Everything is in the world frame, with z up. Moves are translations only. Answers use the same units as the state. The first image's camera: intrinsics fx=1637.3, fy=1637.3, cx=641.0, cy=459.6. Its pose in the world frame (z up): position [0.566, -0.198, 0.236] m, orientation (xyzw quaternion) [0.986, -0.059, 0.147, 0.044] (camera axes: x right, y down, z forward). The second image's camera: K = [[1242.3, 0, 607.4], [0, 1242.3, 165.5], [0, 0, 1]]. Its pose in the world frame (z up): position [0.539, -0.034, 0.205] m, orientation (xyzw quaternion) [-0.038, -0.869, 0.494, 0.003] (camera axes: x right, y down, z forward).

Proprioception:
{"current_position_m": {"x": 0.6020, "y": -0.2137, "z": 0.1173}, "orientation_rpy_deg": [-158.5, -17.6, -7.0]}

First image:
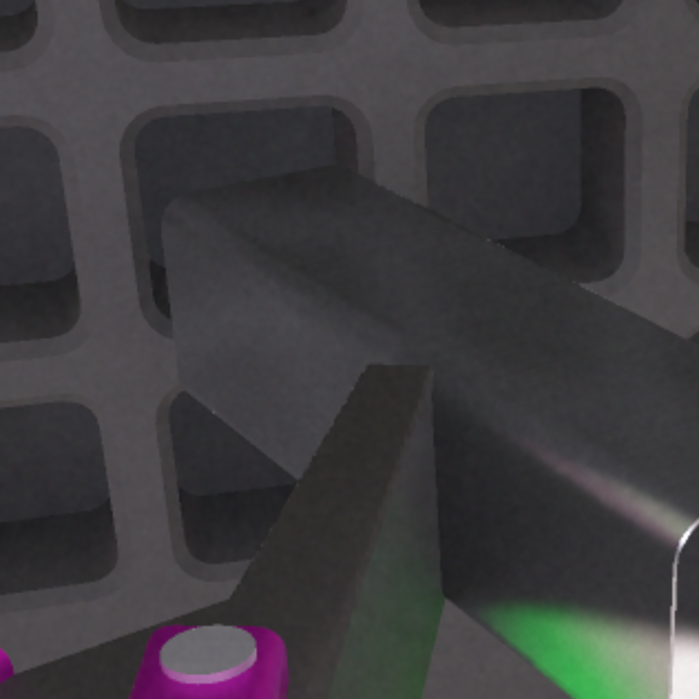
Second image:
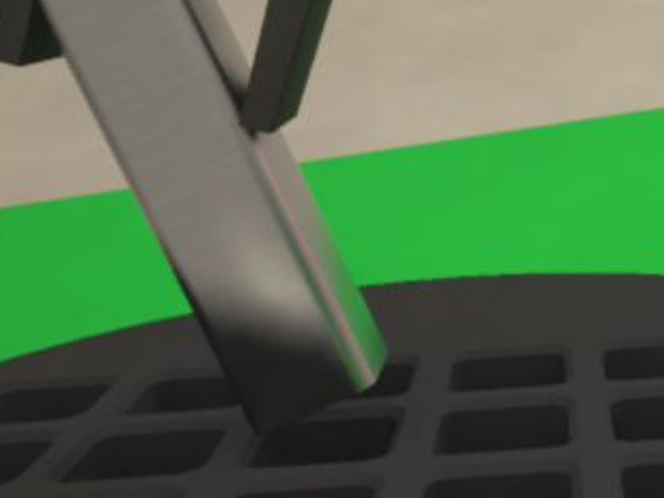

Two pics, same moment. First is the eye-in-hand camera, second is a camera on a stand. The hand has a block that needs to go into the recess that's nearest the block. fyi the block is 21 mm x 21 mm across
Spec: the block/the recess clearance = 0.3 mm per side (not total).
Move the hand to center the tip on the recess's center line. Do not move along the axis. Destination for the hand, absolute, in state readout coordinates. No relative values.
{"x": 0.6018, "y": -0.2097, "z": 0.1189}
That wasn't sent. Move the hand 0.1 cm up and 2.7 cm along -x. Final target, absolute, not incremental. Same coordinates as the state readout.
{"x": 0.5750, "y": -0.2137, "z": 0.1183}
